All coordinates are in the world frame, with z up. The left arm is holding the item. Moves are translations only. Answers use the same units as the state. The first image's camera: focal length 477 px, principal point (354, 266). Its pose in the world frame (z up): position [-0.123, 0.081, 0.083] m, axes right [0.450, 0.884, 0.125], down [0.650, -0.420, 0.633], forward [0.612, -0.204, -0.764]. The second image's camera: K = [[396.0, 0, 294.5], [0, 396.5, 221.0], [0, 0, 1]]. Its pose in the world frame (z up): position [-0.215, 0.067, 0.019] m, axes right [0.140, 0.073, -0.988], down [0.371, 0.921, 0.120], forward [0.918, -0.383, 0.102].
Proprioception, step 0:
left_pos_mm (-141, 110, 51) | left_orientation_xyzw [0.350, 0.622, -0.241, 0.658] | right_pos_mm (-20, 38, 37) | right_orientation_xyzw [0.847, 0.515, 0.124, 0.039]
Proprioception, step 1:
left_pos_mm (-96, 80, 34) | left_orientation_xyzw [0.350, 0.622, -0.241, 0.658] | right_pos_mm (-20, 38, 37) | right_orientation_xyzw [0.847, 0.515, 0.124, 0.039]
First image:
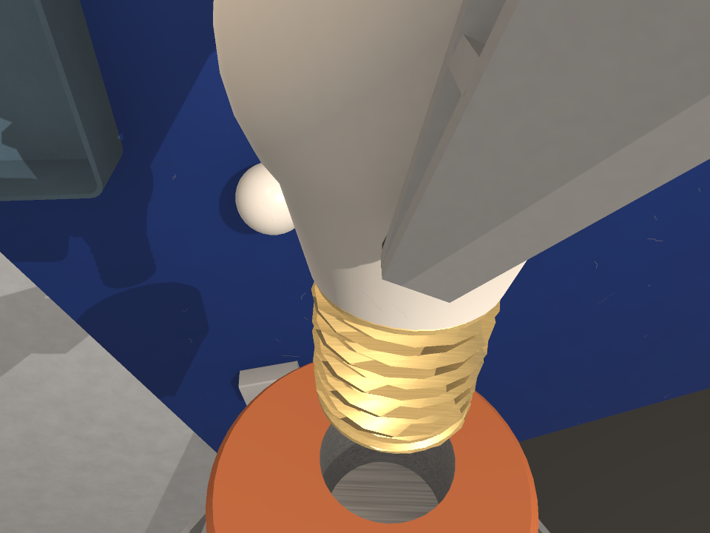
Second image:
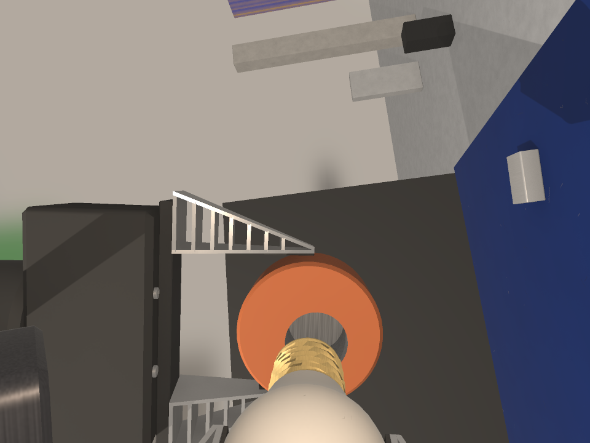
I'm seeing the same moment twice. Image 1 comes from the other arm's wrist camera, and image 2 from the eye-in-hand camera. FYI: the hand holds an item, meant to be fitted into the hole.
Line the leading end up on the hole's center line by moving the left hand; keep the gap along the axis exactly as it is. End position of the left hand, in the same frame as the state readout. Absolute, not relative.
(-96, 80, 31)
